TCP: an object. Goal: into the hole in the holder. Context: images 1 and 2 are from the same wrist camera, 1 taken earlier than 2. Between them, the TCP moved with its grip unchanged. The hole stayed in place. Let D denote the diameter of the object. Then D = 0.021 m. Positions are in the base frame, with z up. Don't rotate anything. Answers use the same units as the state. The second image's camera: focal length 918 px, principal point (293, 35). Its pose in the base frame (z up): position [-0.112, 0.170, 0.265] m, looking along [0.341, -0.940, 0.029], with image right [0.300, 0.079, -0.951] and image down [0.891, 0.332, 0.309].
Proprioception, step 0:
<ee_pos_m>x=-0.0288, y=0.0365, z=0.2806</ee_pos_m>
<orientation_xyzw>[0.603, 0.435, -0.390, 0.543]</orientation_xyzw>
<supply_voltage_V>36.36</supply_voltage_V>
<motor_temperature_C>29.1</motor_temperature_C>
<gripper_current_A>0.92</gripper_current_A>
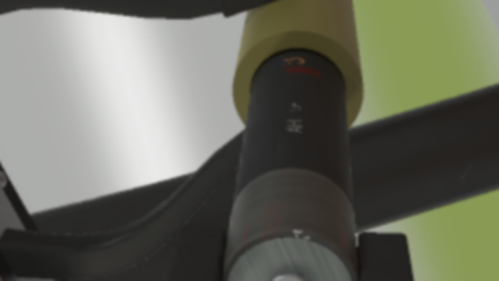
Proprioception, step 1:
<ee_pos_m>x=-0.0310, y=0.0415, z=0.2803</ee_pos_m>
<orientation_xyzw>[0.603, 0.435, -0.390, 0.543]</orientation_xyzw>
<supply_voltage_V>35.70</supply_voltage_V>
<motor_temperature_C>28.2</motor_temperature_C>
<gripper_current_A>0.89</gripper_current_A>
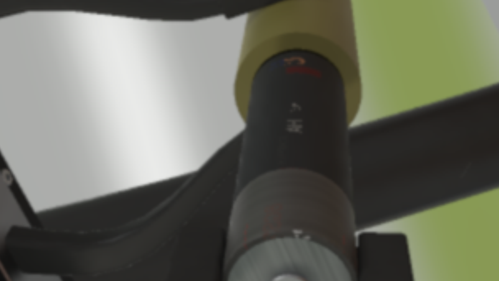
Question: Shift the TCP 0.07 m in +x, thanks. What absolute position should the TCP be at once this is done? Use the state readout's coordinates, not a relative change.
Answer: x=0.0390, y=0.0415, z=0.2803
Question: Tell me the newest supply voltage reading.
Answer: 35.70 V
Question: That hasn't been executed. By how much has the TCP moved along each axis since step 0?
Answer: x=-0.0022, y=0.0050, z=-0.0003
